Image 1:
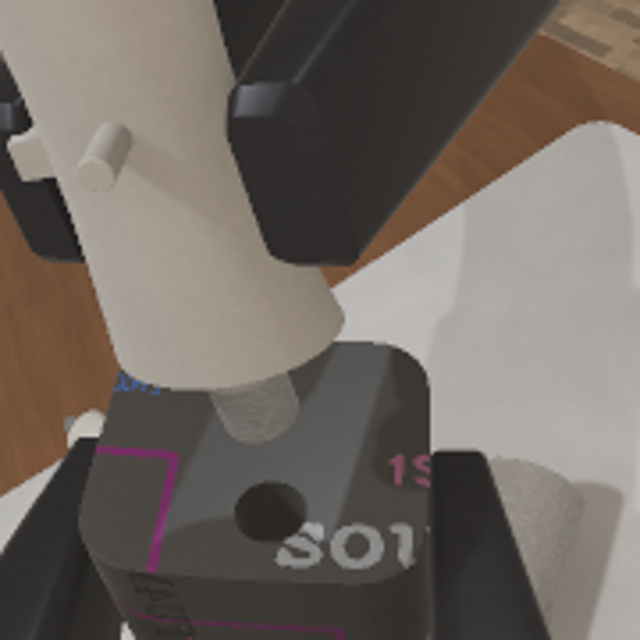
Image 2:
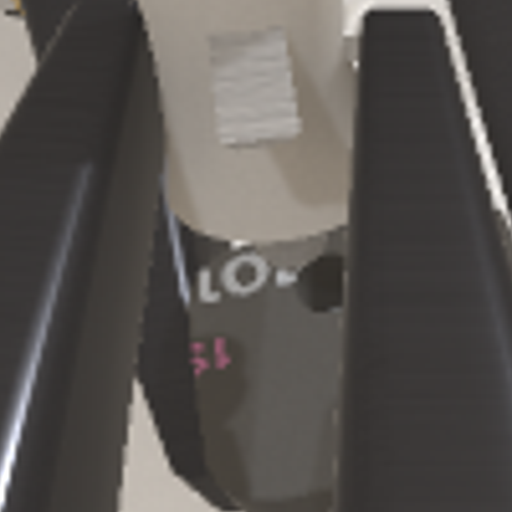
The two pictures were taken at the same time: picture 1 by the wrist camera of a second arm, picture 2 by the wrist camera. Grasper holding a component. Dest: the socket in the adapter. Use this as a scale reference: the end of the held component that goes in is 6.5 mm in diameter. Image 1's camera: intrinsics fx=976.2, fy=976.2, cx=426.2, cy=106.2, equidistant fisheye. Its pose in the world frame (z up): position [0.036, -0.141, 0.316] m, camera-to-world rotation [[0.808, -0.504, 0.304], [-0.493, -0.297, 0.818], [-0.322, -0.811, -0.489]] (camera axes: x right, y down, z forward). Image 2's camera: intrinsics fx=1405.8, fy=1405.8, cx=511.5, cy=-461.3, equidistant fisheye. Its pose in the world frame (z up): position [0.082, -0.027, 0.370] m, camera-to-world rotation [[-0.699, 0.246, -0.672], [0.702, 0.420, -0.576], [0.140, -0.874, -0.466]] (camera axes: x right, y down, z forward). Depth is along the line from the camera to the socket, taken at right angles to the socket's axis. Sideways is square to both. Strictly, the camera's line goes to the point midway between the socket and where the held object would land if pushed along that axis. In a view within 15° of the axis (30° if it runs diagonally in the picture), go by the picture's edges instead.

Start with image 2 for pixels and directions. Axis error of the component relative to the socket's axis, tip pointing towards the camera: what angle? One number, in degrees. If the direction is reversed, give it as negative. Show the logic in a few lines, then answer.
Tip at (289, 239)
30 mm back along its center line: (247, 28)
If it were straight, that would be at (169, 24)
The difference has a component of 33.0 px nearer to the camera
At about 9.56 px/mm, that's 33.0 / 9.56 = 3.5 mm
Its back end leans asin(3.5 / 30) = 7° that way, so its tip points further from the camera
Answer: -7
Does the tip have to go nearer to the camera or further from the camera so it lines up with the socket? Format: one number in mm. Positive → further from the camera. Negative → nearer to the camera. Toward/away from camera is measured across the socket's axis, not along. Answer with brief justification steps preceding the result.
Image 2: tip at (289, 239), socket at (328, 283)
Image 1: tip at (262, 414), socket at (270, 511)
Let g be the gap along the axis, d the offset away from image 2's camera, and s the offset to the right in image 2
s ≈ -1.1 mm
In image 2 it looks 5.0 mm out along the axis: 0.57 g + 0.82 d + 0.01 s = 5.0
In image 1 it looks 8.1 mm out along the axis: 0.55 g - 0.84 d - 0.01 s = 8.1
Solving: g = 11.7 mm, d = -2.0 mm
Answer: 2.0
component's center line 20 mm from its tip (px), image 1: (180, 225)
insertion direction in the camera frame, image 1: [0.00, 0.83, 0.56]
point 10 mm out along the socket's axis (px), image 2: (297, 228)
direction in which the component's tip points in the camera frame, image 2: [-0.01, 0.86, 0.51]
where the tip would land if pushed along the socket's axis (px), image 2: (327, 302)
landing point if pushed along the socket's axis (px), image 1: (277, 492)
